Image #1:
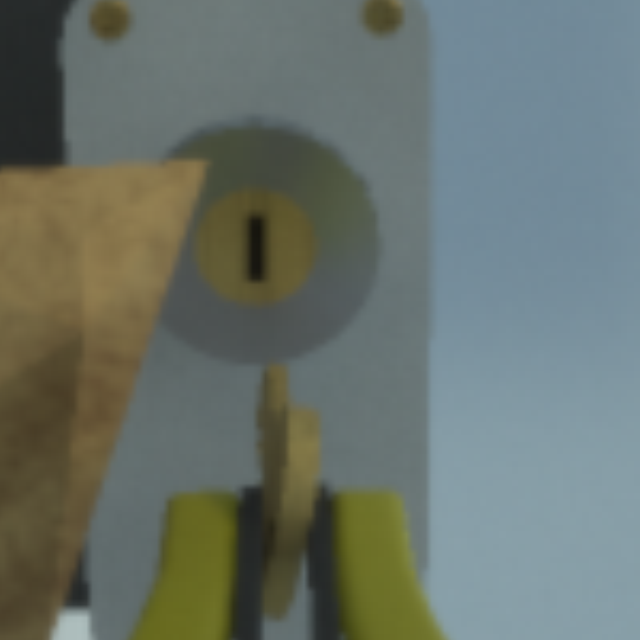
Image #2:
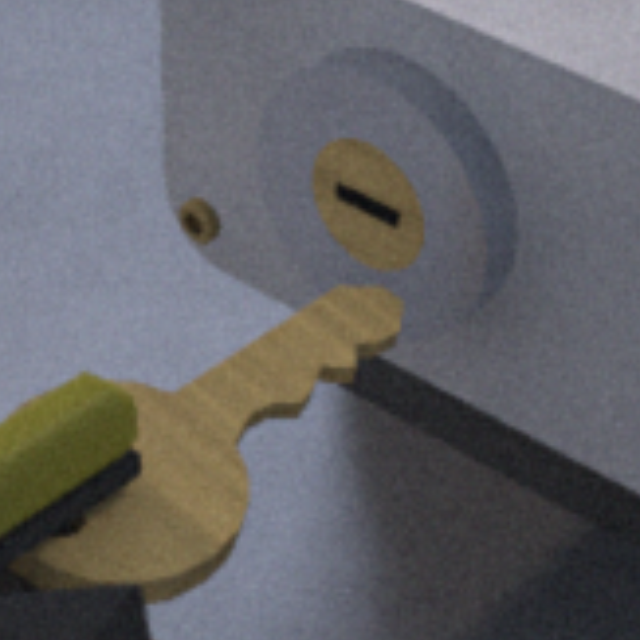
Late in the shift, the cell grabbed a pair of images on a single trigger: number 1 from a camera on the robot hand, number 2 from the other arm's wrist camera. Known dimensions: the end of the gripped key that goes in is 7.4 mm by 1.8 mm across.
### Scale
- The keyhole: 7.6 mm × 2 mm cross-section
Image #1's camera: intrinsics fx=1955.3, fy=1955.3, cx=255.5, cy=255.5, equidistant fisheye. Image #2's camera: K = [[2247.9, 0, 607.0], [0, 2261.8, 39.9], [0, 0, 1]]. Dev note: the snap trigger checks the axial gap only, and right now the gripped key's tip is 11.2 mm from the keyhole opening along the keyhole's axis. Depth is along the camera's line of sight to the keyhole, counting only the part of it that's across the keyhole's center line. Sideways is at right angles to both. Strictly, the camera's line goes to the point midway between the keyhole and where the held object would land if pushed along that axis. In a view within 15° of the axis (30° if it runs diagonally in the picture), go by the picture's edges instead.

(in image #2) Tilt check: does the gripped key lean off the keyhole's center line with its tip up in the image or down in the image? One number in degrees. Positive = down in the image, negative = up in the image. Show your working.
Tip at [391, 302]
20 mm back along its center line: [229, 412]
If it were straight, that would be at [228, 419]
The difference has a component of 5.9 px up in the image
At about 12.8 px/mm, that's 5.9 / 12.8 = 0.5 mm
Its rear end leans asin(0.5 / 20) = 1° that way, so its tip points down in the image
Final answer: 1

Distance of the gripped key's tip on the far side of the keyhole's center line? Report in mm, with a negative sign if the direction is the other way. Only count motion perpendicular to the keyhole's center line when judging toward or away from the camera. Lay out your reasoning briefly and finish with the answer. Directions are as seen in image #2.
Image #2: tip at [391, 302], keyhole at [367, 205]
Image #1: tip at [269, 386], keyhole at [255, 247]
Let g be the gap along the axis, d the offset away from image #2's camera, and s the offset downward in image #2
s ≈ 8.2 mm
In image #2 it looks 2.8 mm out along the axis: 0.77 g + 0.64 d - 0.02 s = 2.8
In image #1 it looks 14.7 mm out along the axis: 0.28 g - 0.6 d + 0.75 s = 14.7
Solving: g = 11.3 mm, d = -9.0 mm
Final answer: -9.0

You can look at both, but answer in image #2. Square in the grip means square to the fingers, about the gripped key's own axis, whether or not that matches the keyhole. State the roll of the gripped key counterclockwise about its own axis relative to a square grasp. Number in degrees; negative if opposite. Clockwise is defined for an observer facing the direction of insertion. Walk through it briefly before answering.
Across its tip, its midline runs from [382, 295] to [401, 309]
Square in the fingers, that would run from [381, 297] to [401, 307]
So it's rolled about 12° clockwise
Final answer: -12

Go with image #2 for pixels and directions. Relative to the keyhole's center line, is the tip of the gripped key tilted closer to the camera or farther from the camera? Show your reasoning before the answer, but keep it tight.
Tip at [391, 302]
20 mm back along its center line: [229, 412]
If it were straight, that would be at [228, 419]
The difference has a component of 4.6 px closer to the camera
At about 7.32 px/mm, that's 4.6 / 7.32 = 0.6 mm
Its rear end leans asin(0.6 / 20) = 2° that way, so its tip points farther from the camera
Final answer: farther

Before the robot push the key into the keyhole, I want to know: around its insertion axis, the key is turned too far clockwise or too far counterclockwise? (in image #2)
Too far clockwise

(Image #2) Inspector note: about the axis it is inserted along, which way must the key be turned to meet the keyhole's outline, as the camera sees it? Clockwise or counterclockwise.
counterclockwise
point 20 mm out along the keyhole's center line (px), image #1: [253, 304]
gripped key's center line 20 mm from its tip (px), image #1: [276, 459]
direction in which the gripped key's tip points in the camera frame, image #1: [-0.03, -0.29, 0.96]
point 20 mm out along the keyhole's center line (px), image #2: [215, 306]
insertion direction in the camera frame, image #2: [0.57, -0.37, 0.73]
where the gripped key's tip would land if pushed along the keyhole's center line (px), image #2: [472, 244]
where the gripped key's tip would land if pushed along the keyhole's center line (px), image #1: [269, 351]

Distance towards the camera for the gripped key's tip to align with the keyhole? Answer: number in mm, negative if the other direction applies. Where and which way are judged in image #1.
12.0
